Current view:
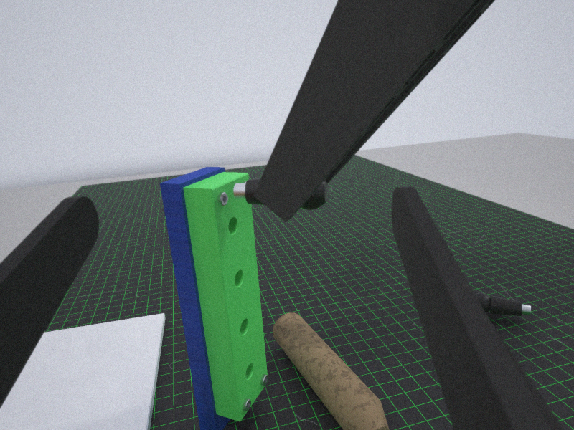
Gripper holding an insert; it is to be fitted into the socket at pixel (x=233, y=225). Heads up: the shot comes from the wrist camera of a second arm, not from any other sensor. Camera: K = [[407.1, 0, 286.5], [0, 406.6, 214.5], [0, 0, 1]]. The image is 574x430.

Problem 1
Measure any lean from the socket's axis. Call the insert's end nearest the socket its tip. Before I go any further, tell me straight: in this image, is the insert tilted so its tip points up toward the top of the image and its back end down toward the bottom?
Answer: No
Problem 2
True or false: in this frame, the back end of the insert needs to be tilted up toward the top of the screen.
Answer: False
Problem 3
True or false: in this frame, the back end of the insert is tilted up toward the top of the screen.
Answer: True
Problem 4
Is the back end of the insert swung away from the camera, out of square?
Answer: Yes
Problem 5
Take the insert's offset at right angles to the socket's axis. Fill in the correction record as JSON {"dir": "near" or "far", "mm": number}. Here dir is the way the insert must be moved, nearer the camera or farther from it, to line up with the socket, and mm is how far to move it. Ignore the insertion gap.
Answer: {"dir": "far", "mm": 9.1}
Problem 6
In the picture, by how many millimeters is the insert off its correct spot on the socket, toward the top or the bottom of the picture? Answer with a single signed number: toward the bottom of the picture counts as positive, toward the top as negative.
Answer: -14.3 mm
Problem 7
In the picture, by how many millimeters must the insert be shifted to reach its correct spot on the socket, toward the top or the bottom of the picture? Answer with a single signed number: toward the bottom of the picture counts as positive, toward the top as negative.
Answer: +14.3 mm
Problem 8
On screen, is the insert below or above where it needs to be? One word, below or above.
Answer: above
